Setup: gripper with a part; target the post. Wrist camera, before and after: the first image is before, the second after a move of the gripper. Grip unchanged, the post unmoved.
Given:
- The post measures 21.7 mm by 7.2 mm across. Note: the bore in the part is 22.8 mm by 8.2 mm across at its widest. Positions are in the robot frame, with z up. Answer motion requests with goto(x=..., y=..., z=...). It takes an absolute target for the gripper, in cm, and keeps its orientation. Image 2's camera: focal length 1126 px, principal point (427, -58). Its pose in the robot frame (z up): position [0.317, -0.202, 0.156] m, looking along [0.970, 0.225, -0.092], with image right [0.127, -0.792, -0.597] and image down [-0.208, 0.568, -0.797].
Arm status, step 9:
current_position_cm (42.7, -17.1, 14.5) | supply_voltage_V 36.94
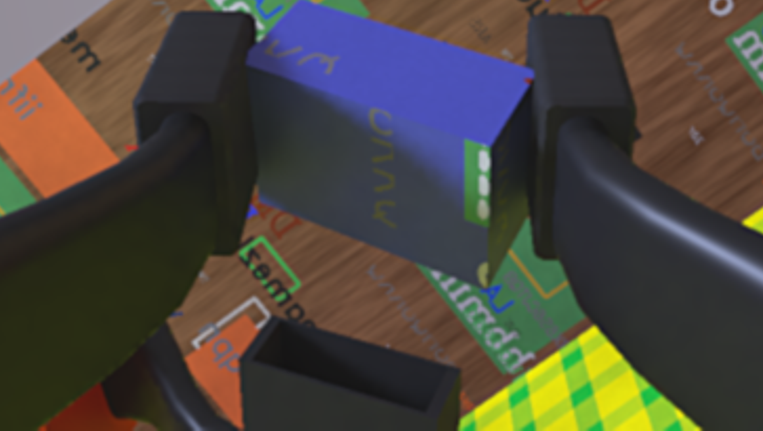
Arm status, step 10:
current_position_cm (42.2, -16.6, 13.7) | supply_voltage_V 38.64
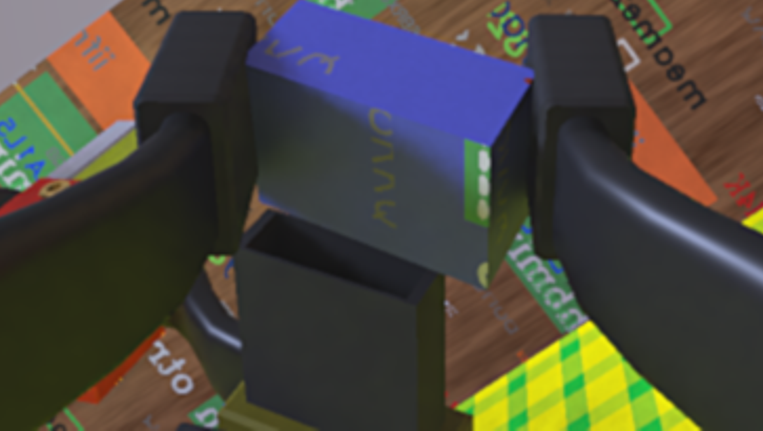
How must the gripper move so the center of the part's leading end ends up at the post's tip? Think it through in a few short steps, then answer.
Now at (42.2, -16.6, 13.7)
Move by (0.4, 1.0, -0.2)
x: 42.2 + 0.4 = 42.6
y: -16.6 + 1.0 = -15.6
z: 13.7 - 0.2 = 13.5
Final answer: goto(x=42.6, y=-15.6, z=13.5)

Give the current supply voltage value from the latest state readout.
38.64 V

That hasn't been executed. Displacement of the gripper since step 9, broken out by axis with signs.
(-0.5, 0.5, -0.8)

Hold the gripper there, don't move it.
goto(x=42.2, y=-16.6, z=13.7)
